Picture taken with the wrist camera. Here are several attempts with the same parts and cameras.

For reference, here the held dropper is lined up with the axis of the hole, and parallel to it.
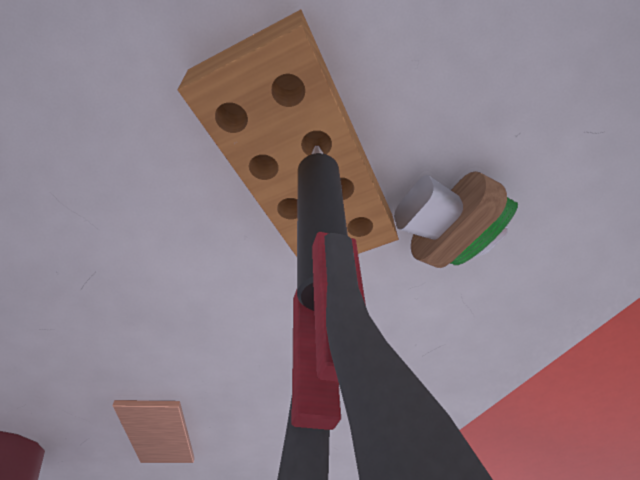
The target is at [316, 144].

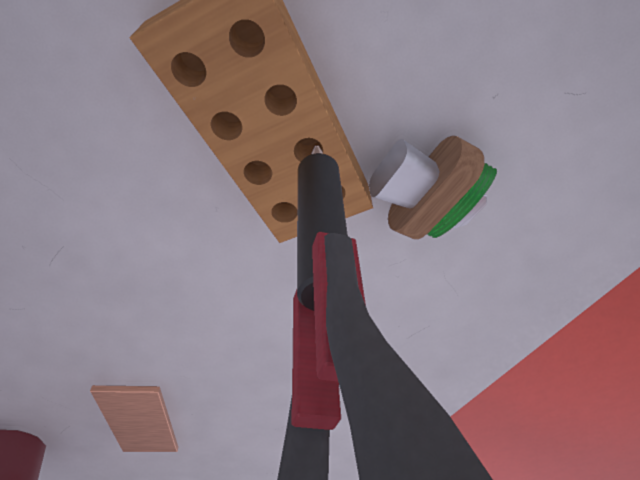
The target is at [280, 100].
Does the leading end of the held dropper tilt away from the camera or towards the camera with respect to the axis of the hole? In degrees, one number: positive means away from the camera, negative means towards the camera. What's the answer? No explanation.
0
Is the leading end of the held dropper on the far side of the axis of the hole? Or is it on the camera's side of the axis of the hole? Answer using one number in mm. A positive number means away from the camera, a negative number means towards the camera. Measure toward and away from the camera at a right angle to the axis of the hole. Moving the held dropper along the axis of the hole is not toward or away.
16.3
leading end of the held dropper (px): [316, 148]

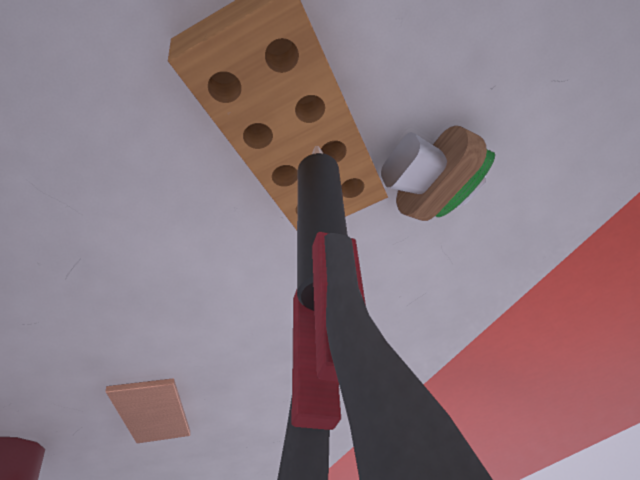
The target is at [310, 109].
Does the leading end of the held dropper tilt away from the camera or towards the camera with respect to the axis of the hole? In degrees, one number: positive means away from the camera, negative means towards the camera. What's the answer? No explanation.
7
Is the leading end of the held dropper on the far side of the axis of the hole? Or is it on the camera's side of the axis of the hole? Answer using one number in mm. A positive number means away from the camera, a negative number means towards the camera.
8.4
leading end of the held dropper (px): [316, 148]

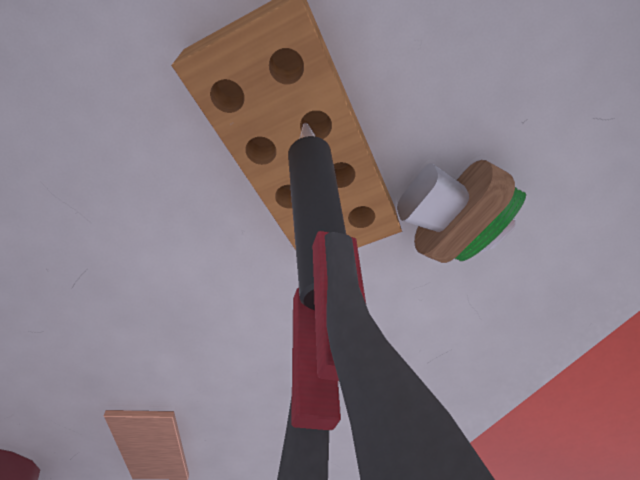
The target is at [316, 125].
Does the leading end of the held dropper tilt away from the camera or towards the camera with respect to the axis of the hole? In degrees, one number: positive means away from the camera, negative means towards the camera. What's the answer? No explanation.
-11
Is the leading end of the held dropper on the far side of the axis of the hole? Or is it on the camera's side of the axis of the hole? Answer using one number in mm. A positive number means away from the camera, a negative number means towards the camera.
-1.6
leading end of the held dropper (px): [305, 125]

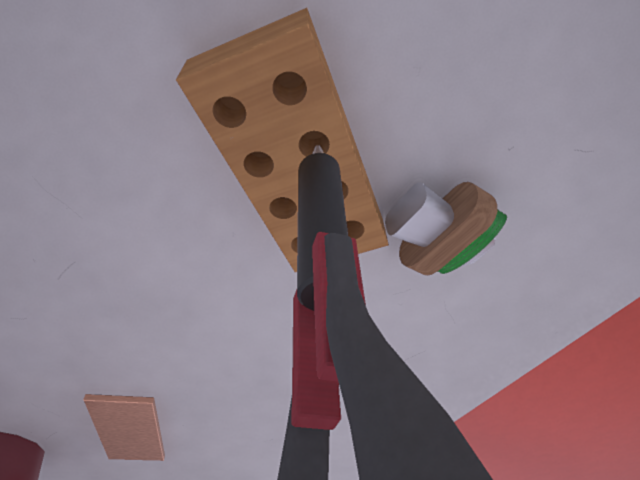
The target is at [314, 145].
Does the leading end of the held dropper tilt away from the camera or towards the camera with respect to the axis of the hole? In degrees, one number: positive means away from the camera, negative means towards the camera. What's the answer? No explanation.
0
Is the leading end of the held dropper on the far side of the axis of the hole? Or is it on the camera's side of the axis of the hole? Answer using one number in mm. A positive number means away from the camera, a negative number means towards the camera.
0.5
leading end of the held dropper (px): [317, 147]

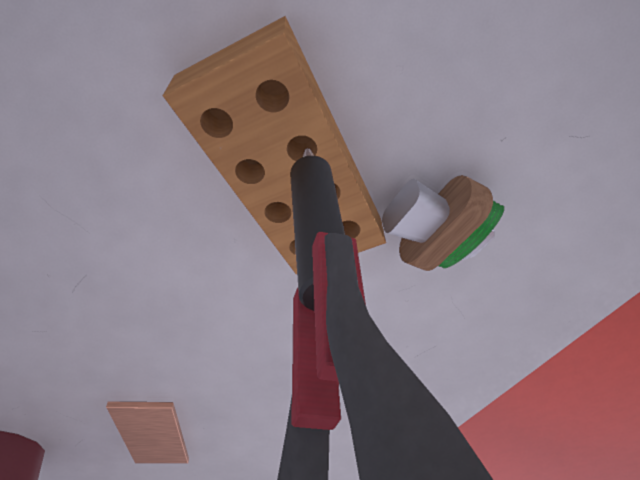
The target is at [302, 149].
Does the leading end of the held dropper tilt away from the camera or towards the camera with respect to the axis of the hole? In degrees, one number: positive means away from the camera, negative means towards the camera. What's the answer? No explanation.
1
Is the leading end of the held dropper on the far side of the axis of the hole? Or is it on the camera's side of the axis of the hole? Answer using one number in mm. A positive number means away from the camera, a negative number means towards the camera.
-1.0
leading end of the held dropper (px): [307, 150]

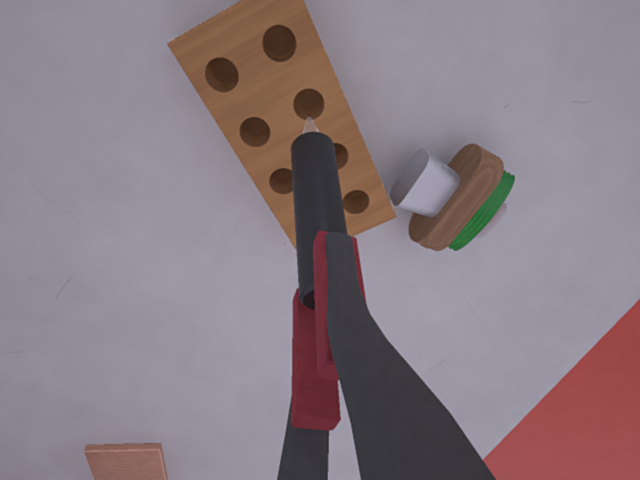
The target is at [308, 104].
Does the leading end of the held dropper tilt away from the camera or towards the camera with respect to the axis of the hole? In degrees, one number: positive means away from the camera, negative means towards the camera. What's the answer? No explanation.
-20
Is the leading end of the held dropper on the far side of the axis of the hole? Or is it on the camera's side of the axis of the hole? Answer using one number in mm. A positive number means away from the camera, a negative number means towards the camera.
2.1
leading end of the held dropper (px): [309, 119]

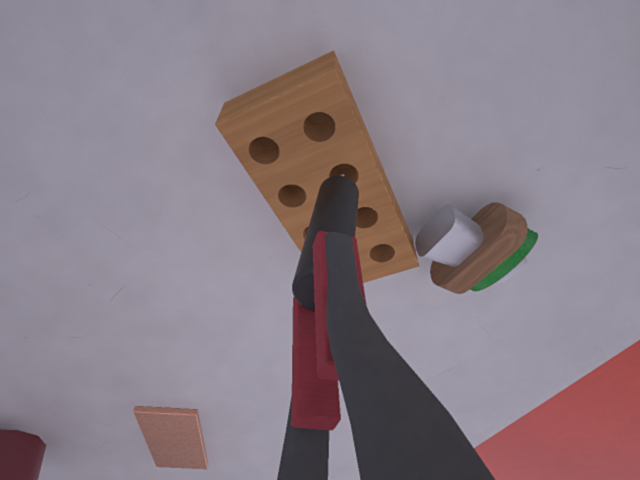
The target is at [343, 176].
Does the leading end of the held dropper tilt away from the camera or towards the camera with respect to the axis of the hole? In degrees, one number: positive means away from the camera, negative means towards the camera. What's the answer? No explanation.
10
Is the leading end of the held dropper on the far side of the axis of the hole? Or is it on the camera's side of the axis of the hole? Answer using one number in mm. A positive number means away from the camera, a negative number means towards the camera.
-1.3
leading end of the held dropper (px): [342, 176]
